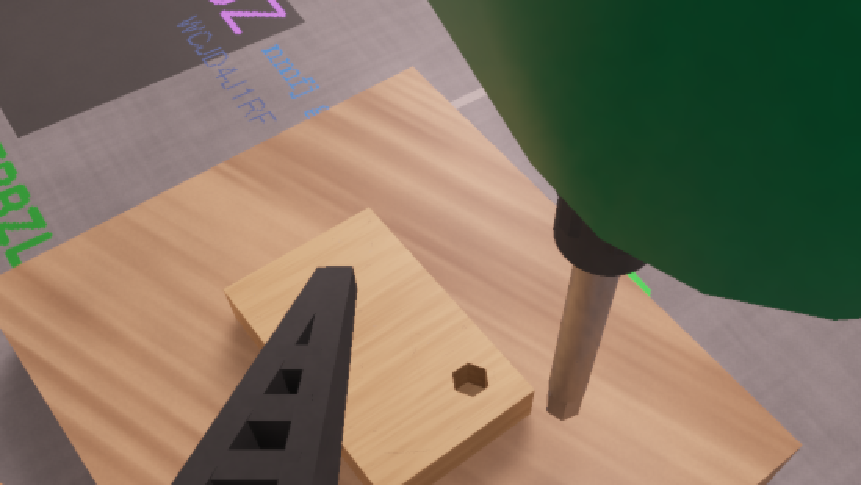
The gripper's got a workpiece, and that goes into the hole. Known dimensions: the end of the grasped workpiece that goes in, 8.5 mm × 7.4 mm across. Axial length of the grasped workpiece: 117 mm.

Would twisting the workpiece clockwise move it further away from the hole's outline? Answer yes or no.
Yes
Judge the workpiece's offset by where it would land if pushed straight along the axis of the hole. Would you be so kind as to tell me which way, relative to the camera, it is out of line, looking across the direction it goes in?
Toward the camera
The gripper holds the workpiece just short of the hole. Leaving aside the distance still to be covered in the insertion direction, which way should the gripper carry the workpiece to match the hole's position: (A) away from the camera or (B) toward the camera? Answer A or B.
A
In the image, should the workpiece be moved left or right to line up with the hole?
Left
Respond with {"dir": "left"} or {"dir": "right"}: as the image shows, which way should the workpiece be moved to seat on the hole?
{"dir": "left"}
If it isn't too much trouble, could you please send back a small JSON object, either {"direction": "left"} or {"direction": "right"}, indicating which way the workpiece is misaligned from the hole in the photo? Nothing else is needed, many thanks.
{"direction": "right"}
